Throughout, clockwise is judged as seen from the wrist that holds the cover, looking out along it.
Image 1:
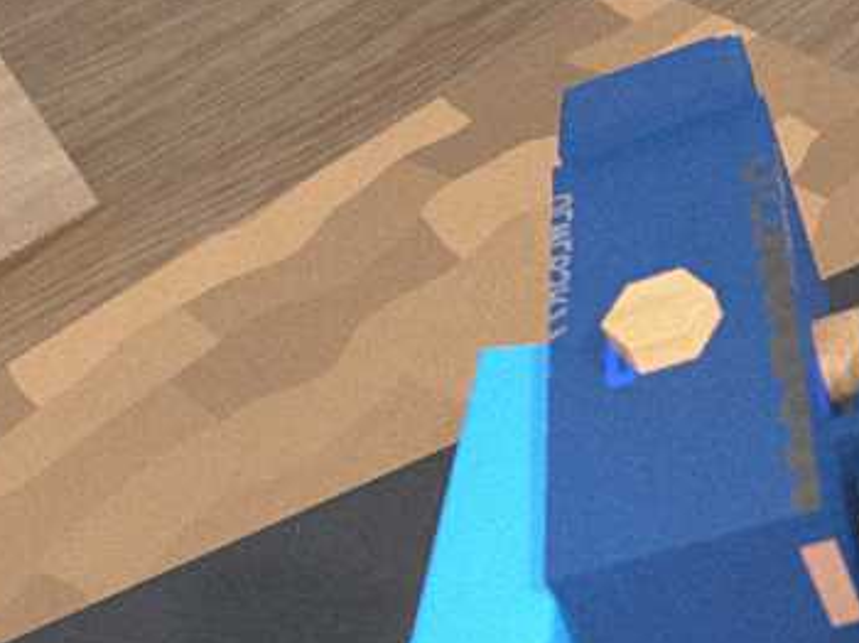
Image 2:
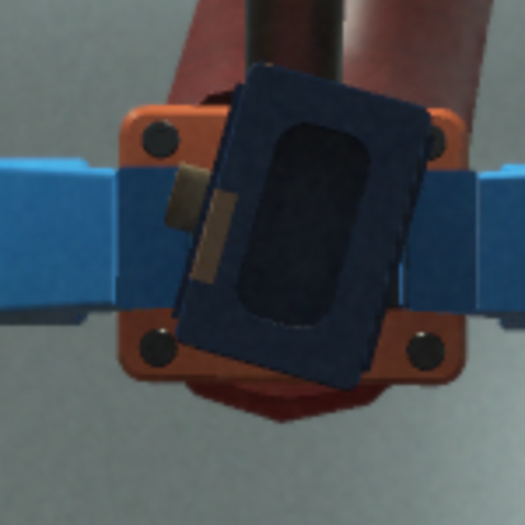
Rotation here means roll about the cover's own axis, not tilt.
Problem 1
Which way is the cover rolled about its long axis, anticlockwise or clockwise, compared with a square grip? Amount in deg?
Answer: anticlockwise, 15°
